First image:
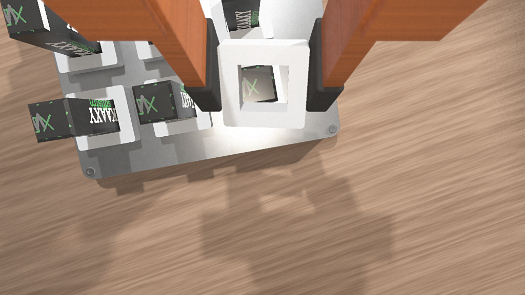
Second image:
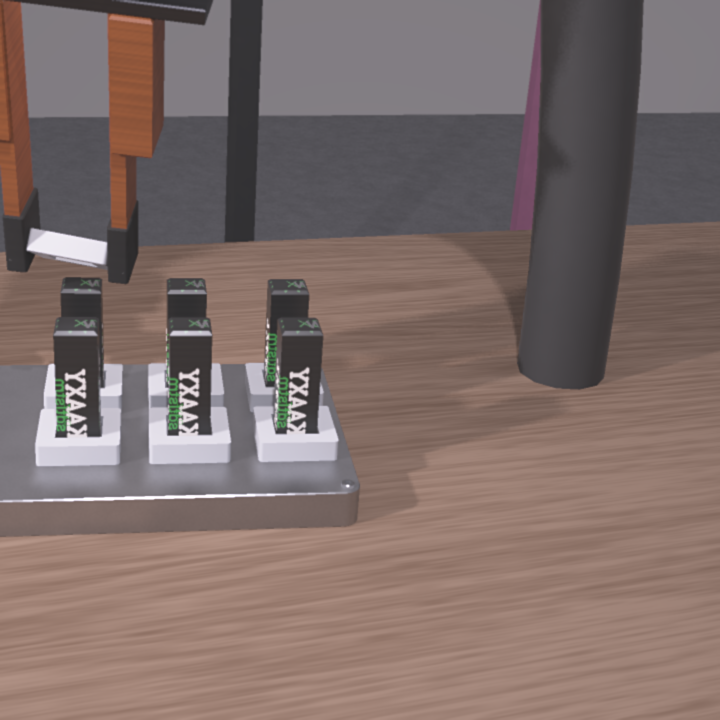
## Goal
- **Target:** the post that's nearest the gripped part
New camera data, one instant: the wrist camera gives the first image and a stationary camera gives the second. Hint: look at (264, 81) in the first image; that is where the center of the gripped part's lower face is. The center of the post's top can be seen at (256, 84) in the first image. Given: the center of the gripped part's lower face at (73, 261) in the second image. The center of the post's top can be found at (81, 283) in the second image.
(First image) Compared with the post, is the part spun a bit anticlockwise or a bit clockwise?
clockwise
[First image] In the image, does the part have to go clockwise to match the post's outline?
No.
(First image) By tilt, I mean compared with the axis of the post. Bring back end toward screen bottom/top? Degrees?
Toward screen top, 25°
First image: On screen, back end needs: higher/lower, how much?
Higher, 25°
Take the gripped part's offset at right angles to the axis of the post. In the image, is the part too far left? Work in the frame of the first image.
No
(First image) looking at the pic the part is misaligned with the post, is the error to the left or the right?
to the right
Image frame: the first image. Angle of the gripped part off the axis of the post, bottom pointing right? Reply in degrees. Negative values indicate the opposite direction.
7
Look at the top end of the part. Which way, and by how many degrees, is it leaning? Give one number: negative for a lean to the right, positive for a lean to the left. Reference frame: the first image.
+7°
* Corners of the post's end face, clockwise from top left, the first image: (237, 71), (269, 65), (275, 98), (243, 103)
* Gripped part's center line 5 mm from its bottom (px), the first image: (264, 85)
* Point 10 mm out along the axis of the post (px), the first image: (256, 82)
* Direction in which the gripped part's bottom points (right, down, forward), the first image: [0.07, -0.53, 0.84]
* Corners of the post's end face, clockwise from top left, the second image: (65, 277), (99, 277), (98, 289), (63, 289)
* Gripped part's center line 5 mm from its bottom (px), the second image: (75, 250)
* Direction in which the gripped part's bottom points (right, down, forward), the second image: [-0.18, 0.98, -0.02]
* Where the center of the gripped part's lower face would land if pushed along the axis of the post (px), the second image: (73, 283)
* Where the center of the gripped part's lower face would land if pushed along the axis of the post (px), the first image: (263, 83)
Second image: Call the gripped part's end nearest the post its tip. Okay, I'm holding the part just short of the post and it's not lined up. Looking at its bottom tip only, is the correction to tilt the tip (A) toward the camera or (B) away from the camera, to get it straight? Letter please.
B
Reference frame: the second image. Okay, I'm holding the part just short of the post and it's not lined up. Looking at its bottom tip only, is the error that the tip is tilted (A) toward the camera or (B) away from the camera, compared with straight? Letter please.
A
